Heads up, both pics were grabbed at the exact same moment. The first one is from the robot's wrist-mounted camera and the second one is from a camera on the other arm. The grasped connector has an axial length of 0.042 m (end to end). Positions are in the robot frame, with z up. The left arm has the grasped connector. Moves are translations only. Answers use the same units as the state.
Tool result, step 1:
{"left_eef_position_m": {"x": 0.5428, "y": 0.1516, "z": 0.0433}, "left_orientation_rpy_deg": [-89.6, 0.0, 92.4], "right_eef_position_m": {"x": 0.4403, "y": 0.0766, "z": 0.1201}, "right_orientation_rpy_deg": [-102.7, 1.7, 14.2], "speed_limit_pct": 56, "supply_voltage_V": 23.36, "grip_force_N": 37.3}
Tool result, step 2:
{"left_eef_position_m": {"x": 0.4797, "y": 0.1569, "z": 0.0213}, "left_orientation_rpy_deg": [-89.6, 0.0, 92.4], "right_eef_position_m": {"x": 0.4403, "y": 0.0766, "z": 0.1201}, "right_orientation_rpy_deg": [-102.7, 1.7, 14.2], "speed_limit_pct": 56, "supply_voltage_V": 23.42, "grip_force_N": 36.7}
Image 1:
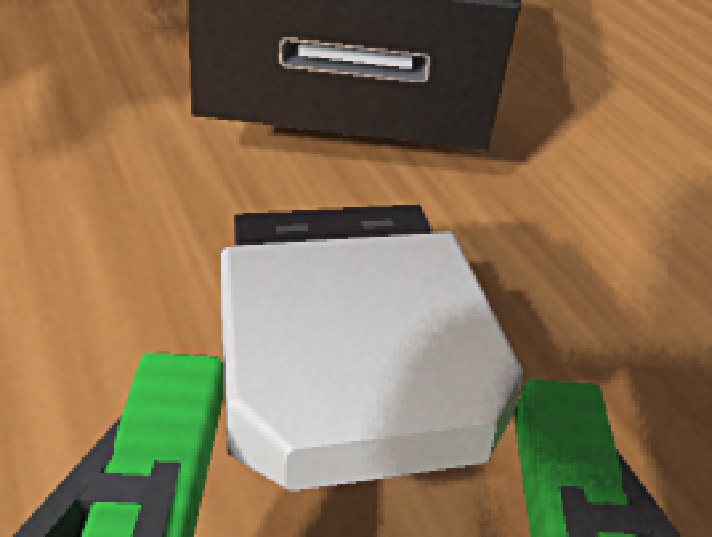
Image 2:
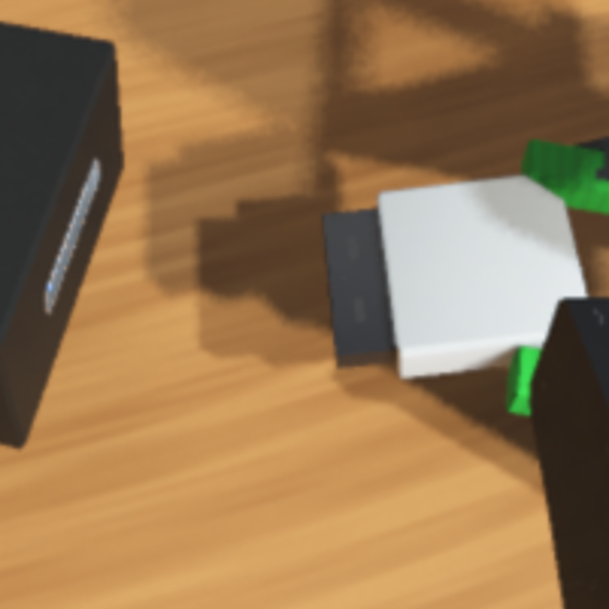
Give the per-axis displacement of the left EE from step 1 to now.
{"x": -0.0631, "y": 0.0053, "z": -0.0220}
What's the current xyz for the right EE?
{"x": 0.4403, "y": 0.0766, "z": 0.1201}
